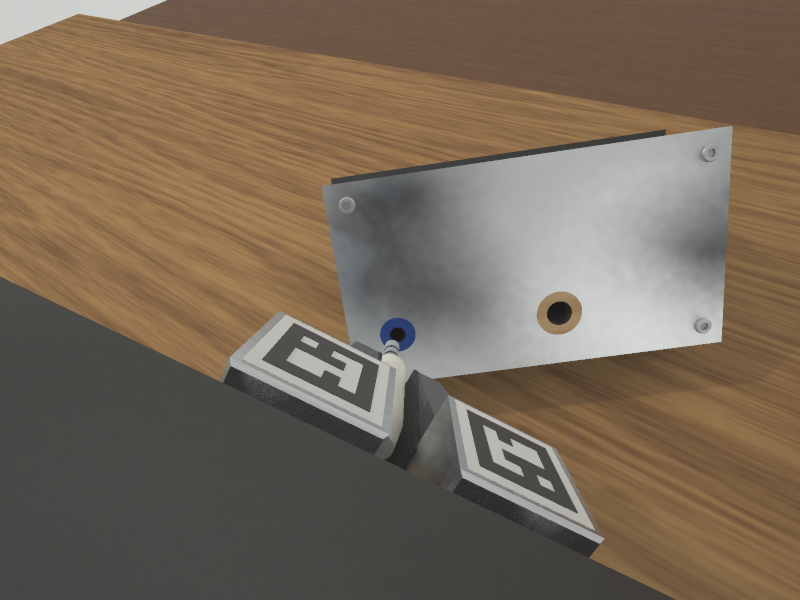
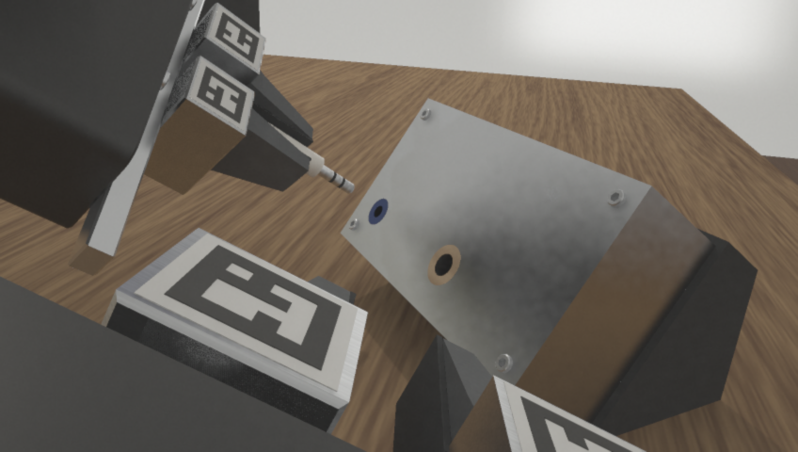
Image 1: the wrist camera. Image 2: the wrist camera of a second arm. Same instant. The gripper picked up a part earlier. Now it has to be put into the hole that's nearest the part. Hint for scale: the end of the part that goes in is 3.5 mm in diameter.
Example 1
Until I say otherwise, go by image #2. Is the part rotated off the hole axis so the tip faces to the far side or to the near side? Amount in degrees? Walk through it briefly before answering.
Tip at [351, 189]
10 mm back along its center line: [327, 174]
If it were straight, that would be at [327, 174]
The difference has a component of 0.3 px to the far side
At about 1.44 px/mm, that's 0.3 / 1.44 = 0.2 mm
Its back end leans asin(0.2 / 10) = 1° that way, so its tip points to the near side
=> 1 deg to the near side
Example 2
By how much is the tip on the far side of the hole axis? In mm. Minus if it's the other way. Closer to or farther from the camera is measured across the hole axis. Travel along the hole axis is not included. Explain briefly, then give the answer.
Image #2: tip at [351, 189], hole at [378, 211]
Image #1: tip at [392, 346], hole at [397, 334]
Let g be the gap along the axis, d the offset away from image #2's camera, and s the offset downward in image #2
s ≈ -1.6 mm
In image #2 it looks 10.7 mm out along the axis: 0.85 g + 0.53 d = 10.7
In image #1 it looks -1.3 mm across the axis (right is positive): -0.97 d + 0.23 s = -1.3
Solving: g = 12.0 mm, d = 1.0 mm
=> 1.0
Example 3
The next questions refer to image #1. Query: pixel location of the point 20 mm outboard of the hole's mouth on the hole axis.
[397, 364]
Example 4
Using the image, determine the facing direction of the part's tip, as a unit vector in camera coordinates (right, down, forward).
[0.03, -0.25, 0.97]
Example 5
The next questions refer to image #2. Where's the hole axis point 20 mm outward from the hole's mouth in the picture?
[330, 183]
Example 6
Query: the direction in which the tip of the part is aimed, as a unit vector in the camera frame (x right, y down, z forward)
[0.71, 0.45, 0.54]
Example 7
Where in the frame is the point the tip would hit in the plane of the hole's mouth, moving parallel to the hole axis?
[379, 206]
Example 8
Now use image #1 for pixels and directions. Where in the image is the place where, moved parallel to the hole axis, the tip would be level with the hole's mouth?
[393, 329]
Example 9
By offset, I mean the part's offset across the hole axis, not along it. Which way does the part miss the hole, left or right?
left
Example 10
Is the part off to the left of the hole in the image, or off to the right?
It's off to the left.
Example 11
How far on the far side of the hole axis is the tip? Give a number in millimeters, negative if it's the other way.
-1.4
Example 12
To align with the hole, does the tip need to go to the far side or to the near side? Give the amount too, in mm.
1.4 mm to the far side
